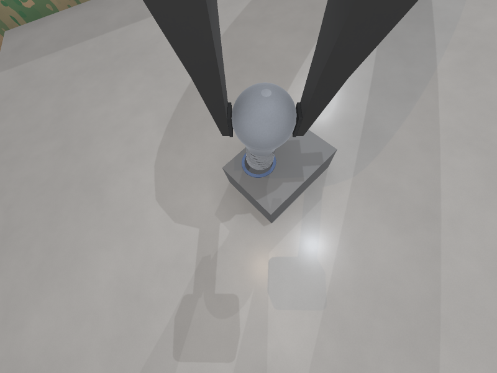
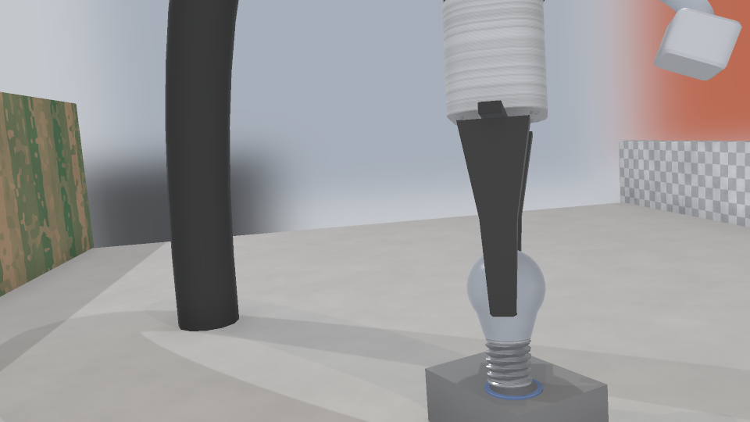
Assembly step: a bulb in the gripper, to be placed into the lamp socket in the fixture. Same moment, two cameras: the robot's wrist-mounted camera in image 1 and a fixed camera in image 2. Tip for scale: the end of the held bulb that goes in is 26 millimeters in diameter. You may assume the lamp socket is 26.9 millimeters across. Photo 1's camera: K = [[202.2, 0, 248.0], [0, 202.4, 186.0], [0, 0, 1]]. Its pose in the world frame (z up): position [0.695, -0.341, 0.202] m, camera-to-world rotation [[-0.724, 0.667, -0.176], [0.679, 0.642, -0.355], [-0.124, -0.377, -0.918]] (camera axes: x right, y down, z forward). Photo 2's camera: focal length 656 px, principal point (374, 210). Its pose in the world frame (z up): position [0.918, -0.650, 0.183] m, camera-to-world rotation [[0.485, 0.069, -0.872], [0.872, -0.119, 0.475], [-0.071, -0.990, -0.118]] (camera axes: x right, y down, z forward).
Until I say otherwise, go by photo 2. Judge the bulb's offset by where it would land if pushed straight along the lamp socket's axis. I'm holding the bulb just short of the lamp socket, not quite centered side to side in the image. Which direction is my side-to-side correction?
Rightward.

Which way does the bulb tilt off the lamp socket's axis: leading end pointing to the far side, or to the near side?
Near side

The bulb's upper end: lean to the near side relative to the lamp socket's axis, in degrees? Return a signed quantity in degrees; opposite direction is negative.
-7

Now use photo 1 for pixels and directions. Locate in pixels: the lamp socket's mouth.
(258, 161)

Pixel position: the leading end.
(259, 158)

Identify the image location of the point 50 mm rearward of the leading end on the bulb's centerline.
(263, 122)

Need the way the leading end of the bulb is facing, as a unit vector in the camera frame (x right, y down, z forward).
[0.00, 0.38, 0.92]

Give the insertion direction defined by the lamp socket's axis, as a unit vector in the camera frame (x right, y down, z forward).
[0.12, 0.38, 0.92]

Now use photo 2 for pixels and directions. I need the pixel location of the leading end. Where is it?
(509, 382)

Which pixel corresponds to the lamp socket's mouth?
(513, 386)

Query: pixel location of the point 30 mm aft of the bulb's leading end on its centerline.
(507, 329)

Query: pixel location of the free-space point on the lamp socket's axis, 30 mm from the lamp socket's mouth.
(510, 334)

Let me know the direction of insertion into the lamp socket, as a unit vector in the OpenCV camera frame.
[0.07, 0.99, 0.12]

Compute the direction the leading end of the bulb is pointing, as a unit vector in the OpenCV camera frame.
[0.04, 1.00, 0.00]

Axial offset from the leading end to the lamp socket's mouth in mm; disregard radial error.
1.6 mm

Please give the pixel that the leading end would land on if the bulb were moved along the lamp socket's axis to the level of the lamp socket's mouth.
(509, 385)

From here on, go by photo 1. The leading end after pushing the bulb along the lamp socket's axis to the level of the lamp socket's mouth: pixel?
(259, 159)

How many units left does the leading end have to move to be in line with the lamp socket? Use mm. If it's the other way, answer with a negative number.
1.4
